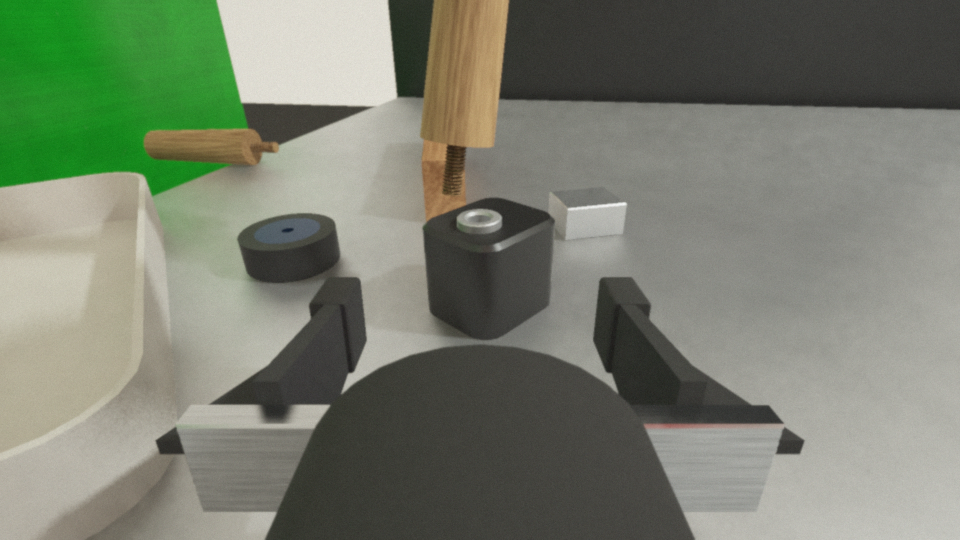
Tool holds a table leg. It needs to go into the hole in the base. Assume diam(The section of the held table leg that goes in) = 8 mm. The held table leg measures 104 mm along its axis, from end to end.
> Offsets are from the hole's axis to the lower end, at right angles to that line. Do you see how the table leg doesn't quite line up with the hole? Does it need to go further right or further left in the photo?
It needs to go further right.

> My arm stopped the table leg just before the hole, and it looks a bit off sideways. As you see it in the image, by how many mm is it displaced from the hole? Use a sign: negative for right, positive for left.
+9.8 mm

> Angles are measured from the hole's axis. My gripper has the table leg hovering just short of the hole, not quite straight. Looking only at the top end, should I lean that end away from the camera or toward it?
Toward the camera.

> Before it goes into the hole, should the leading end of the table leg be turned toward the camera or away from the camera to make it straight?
away

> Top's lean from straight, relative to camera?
7° away from the camera.

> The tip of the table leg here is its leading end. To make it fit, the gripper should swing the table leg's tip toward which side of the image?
Right

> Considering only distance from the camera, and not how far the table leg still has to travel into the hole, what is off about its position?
It is too far from the camera

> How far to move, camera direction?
17.6 mm toward the camera.

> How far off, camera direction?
17.6 mm too far from the camera.
